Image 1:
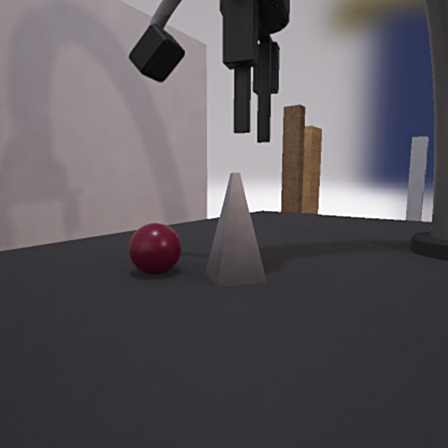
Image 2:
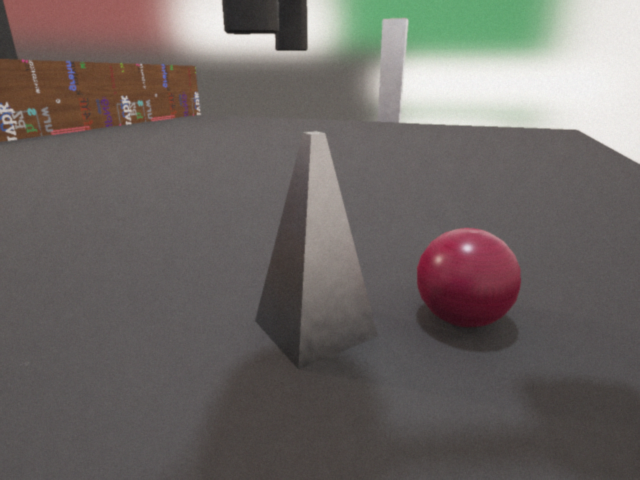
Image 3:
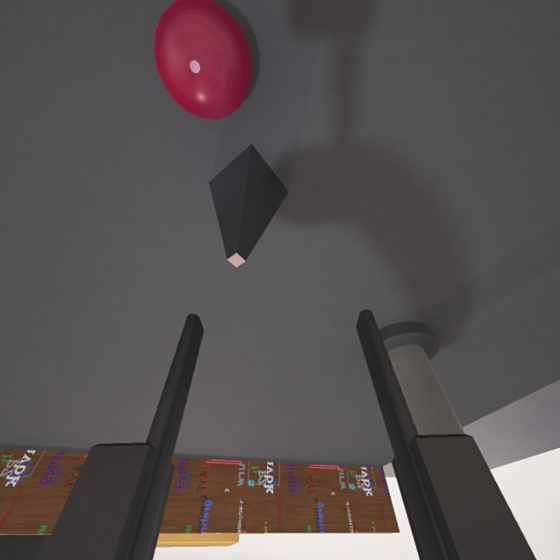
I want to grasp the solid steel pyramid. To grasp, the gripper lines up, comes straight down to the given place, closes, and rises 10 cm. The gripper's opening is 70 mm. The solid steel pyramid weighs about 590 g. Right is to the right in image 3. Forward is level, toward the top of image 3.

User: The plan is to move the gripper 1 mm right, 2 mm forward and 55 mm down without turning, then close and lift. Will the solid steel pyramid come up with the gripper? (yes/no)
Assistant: no

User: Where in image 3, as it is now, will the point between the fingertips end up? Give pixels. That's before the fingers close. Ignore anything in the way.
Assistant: (279, 247)

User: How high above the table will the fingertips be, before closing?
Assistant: 73 mm

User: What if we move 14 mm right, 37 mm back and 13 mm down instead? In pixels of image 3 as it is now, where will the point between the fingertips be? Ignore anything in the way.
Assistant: (302, 343)

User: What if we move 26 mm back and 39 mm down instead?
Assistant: (278, 299)
